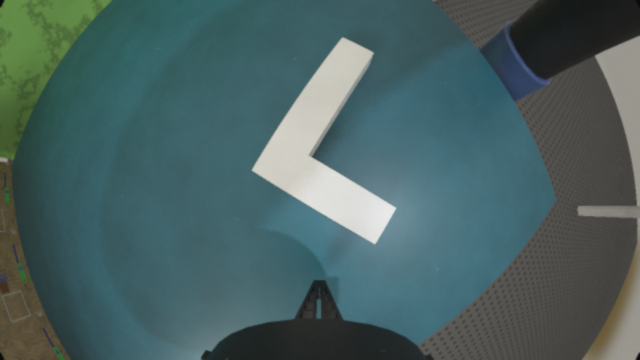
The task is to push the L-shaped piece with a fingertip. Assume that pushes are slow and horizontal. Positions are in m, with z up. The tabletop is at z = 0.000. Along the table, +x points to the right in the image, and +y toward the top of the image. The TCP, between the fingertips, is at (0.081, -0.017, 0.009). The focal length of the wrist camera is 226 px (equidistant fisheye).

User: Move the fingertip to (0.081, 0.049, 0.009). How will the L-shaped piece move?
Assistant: It slides along with almost no turn.

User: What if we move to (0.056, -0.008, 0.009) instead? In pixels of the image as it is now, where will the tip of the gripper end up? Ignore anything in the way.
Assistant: (283, 270)

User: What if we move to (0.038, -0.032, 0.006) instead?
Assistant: (262, 297)

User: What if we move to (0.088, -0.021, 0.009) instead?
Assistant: (329, 287)

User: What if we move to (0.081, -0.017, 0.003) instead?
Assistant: (319, 279)

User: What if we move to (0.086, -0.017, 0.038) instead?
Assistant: (327, 300)
